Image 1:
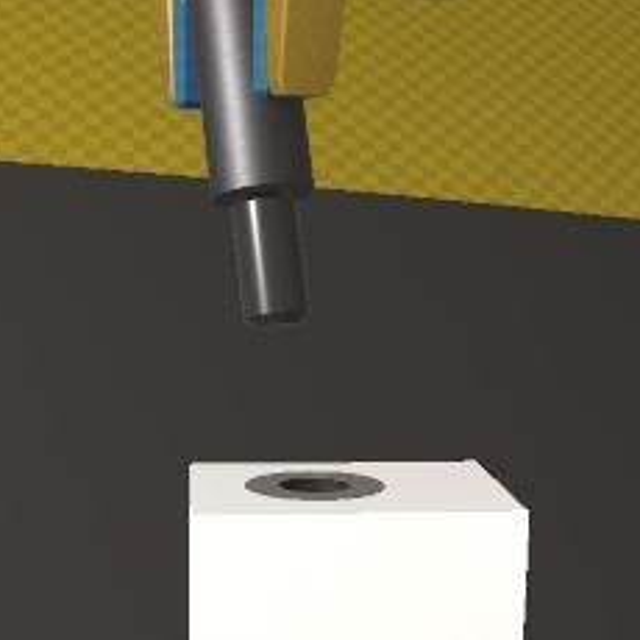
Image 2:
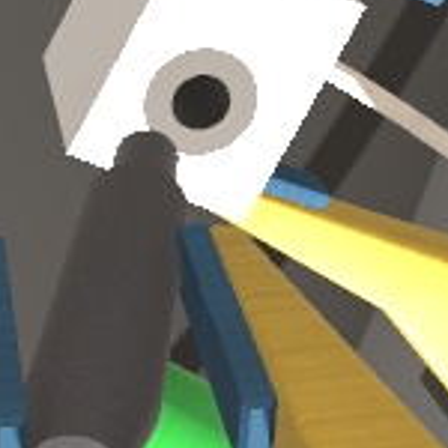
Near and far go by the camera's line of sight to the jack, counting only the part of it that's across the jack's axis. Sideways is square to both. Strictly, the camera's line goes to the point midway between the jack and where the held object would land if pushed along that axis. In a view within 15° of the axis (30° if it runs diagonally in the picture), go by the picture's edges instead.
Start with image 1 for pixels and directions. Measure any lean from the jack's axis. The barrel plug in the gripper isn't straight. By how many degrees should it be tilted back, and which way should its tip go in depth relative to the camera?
12°, tip away from the camera
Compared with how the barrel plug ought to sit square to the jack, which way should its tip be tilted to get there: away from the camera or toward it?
Away from the camera
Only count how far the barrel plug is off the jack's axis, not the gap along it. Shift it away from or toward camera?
Toward
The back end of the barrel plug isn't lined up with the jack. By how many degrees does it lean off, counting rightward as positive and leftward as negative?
-7°
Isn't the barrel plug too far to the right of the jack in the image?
No
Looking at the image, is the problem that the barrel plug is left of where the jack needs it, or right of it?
It's left of it.
